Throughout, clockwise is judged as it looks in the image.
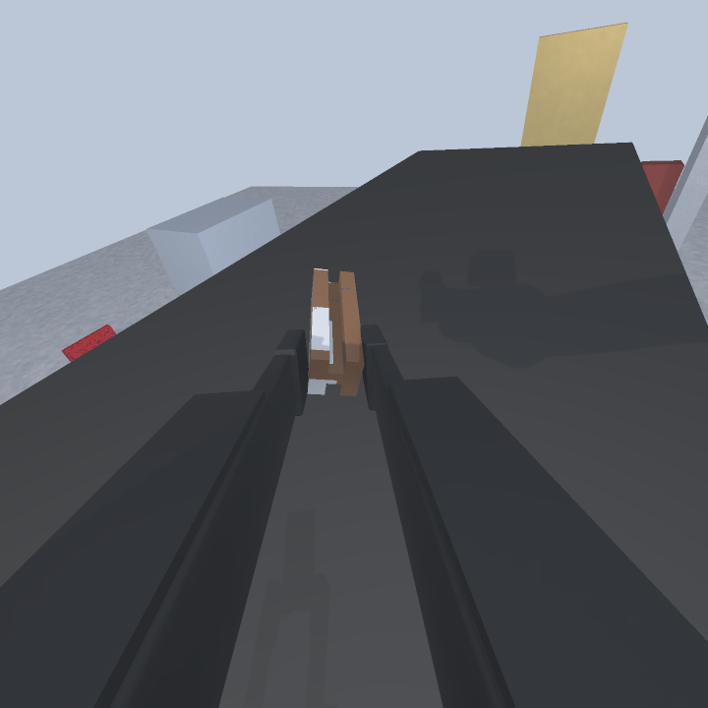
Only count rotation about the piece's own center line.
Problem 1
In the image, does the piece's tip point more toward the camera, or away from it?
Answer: Away
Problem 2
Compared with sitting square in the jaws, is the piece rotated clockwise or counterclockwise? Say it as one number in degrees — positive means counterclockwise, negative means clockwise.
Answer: -11
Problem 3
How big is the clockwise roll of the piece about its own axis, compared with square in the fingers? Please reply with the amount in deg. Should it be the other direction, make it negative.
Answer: 11
